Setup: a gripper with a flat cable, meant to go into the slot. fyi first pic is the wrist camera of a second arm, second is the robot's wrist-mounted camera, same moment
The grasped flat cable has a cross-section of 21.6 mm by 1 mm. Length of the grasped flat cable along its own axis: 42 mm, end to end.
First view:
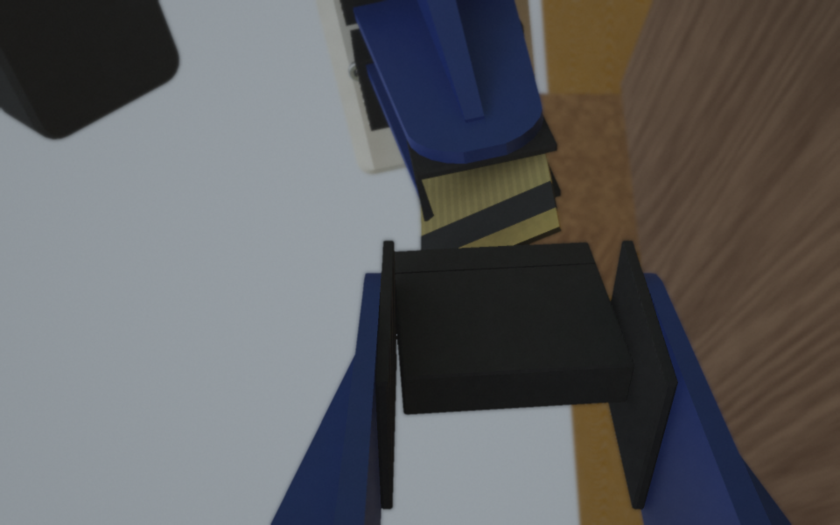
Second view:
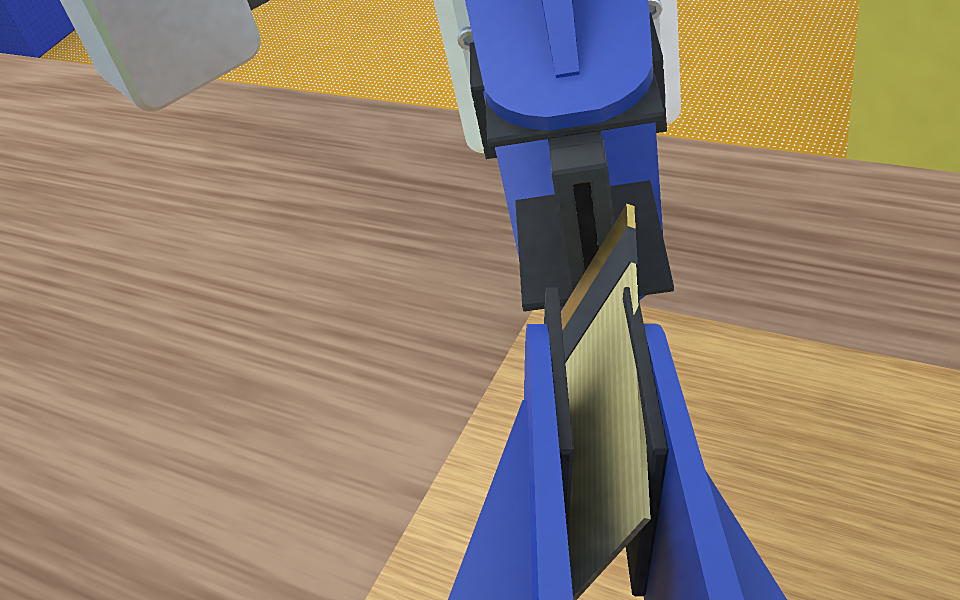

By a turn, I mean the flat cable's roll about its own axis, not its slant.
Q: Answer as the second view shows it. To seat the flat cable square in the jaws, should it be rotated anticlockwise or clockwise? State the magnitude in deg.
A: anticlockwise, 20 degrees

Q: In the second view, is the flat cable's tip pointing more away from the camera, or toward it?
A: away

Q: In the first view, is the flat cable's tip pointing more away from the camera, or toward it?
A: toward

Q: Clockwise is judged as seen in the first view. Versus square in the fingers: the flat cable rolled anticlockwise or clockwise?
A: anticlockwise
